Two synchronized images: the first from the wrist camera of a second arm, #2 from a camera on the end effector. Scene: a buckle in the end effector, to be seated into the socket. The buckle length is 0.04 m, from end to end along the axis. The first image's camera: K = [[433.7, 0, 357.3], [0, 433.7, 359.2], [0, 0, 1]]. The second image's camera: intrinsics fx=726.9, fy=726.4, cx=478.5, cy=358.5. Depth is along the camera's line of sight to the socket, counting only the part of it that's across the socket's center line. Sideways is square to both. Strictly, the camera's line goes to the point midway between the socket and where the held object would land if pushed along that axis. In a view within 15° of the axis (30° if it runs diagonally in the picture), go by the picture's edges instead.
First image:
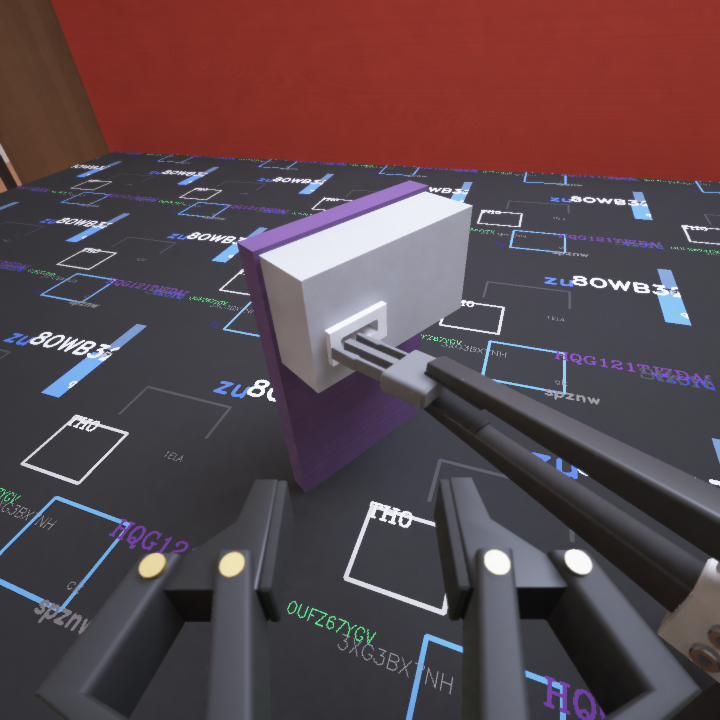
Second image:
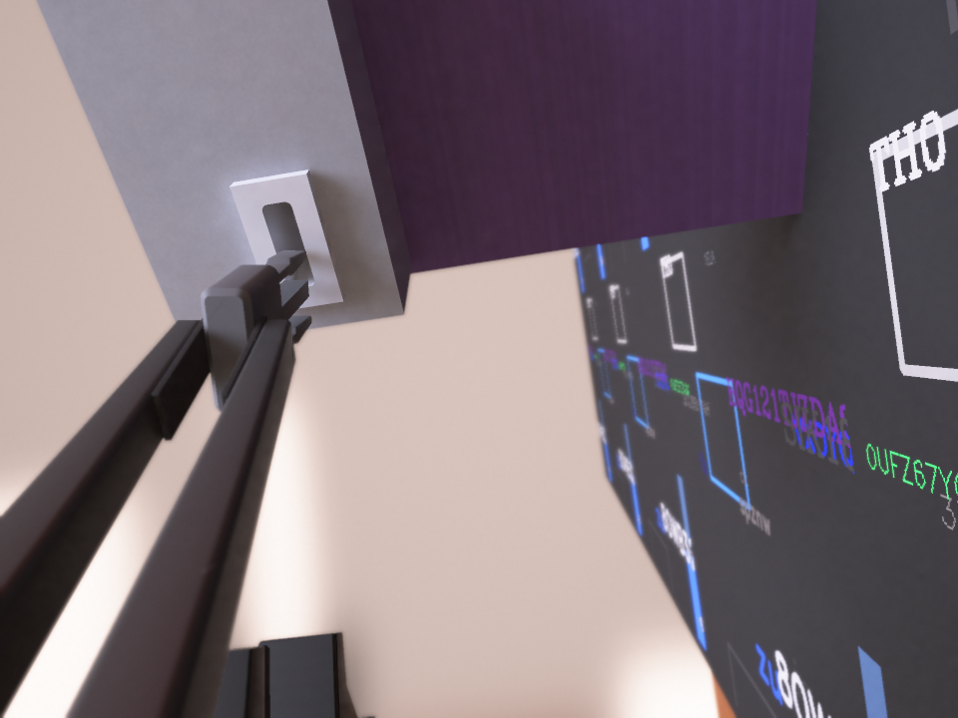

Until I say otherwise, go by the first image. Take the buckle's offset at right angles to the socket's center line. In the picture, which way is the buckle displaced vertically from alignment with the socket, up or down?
Down
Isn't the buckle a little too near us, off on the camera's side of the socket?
Yes
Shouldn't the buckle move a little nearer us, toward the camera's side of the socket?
No
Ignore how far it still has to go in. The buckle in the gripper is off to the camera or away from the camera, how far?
To the camera, 6 mm.
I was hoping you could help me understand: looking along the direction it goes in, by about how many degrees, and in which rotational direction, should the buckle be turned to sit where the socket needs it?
10° counterclockwise
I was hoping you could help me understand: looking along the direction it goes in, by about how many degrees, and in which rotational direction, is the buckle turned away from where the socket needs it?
10° clockwise
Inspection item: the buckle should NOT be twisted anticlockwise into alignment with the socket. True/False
False
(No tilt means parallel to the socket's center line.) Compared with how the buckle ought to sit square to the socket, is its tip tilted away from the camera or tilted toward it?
Toward it
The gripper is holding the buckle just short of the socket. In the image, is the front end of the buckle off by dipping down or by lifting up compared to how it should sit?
down
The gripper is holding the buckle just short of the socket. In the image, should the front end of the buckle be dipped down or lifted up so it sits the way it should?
up
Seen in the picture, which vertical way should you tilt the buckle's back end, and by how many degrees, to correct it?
Down, 9°
